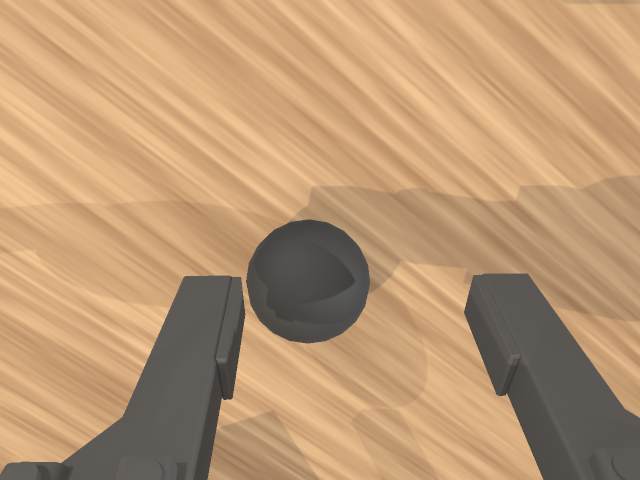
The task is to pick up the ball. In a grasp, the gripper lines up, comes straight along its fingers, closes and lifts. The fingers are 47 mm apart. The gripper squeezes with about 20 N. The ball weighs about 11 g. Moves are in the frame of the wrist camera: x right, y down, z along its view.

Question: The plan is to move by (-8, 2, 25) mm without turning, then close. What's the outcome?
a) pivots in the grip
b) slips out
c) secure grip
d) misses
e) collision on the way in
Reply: c

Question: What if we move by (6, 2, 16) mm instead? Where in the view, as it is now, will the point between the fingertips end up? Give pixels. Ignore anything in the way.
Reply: (377, 296)

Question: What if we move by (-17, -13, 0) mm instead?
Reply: (273, 234)

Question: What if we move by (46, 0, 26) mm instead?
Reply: (520, 282)

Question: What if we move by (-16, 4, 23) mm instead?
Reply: (287, 299)

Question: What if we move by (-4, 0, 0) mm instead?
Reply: (335, 294)

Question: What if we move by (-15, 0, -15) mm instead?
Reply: (278, 304)
